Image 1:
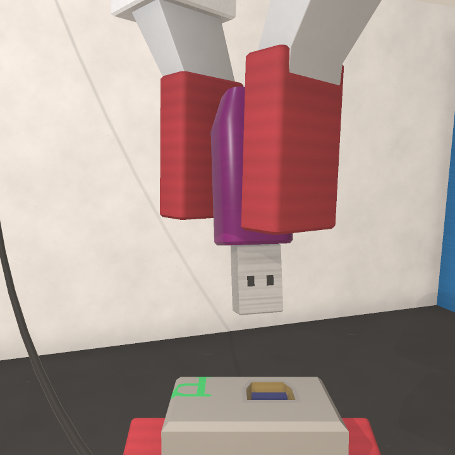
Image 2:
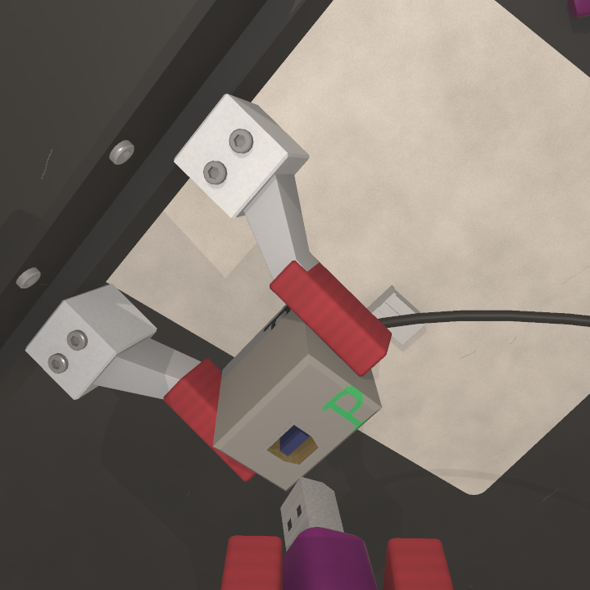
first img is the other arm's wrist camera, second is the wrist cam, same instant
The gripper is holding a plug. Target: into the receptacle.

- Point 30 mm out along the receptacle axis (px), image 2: (302,580)
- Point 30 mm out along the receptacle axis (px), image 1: (270,226)
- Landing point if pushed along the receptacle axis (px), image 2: (303,439)
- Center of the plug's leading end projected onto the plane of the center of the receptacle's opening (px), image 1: (254,390)
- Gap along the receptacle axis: 14.8 mm

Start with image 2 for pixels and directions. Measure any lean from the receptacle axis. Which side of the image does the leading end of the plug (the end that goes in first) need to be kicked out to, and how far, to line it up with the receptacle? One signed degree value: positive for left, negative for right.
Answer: -5°

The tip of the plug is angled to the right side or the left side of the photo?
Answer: It is angled to the left side.
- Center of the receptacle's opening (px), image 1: (269,390)
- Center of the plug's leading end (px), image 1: (254,310)

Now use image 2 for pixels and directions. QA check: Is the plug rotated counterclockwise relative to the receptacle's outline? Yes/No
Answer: Yes
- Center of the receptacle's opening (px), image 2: (294,446)
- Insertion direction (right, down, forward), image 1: [0.00, 1.00, 0.06]
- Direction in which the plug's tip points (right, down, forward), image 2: [-0.13, -0.48, 0.87]

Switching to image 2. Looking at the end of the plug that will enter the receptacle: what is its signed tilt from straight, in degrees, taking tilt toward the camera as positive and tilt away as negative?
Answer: 2°

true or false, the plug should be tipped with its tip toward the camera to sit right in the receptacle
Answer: false
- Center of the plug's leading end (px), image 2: (308,495)

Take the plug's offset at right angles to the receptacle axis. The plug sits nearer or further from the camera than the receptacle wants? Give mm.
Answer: Nearer, 1.8 mm.
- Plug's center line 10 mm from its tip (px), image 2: (317,544)
